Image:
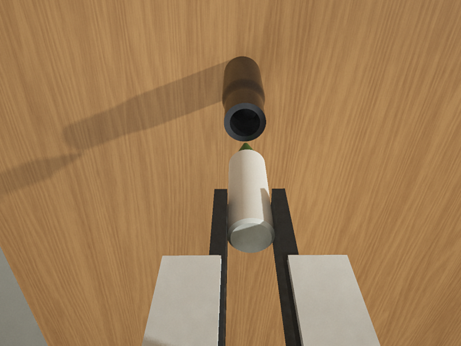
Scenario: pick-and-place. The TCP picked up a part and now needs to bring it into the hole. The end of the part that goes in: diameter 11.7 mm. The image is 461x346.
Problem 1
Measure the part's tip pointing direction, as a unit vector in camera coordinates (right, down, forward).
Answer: [0.01, -0.56, 0.83]

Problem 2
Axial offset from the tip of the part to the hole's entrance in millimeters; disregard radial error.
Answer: 0.2 mm

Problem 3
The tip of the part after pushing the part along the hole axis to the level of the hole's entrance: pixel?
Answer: [245, 144]

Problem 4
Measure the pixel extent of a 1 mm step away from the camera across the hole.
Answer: 2.2

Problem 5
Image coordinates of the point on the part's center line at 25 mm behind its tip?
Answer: [247, 178]

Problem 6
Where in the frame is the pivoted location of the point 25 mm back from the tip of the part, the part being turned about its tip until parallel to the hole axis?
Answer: [247, 178]

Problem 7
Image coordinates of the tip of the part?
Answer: [245, 145]

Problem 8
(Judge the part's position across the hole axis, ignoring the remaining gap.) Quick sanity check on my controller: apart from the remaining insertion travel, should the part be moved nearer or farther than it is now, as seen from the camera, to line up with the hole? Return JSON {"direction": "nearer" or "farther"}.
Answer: {"direction": "nearer"}

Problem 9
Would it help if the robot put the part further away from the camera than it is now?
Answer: No

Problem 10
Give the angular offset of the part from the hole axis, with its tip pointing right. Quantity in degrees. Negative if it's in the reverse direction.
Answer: 0.0

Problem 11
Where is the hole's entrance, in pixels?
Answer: [244, 122]

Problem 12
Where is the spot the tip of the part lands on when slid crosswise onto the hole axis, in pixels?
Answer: [244, 123]
